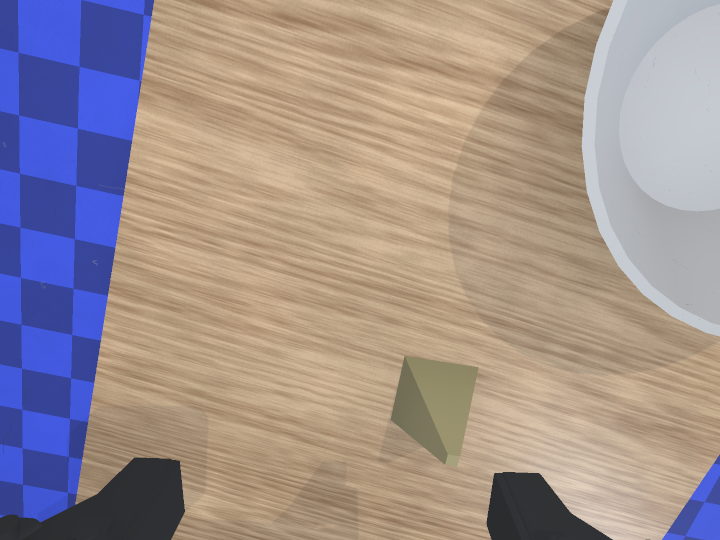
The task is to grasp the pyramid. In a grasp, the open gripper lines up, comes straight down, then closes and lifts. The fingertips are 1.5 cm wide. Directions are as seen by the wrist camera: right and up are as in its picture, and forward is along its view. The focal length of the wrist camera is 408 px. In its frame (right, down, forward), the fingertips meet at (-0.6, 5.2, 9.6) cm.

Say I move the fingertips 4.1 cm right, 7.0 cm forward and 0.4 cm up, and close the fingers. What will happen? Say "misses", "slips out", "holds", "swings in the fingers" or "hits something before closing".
slips out

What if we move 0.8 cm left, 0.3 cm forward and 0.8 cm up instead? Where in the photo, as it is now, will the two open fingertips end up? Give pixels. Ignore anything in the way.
(154, 446) and (451, 458)

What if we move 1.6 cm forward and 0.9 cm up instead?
(208, 420) and (471, 430)

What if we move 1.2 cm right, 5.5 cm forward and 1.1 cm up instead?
(281, 376) and (475, 384)

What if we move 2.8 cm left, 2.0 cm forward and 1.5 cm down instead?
(114, 499) and (368, 509)
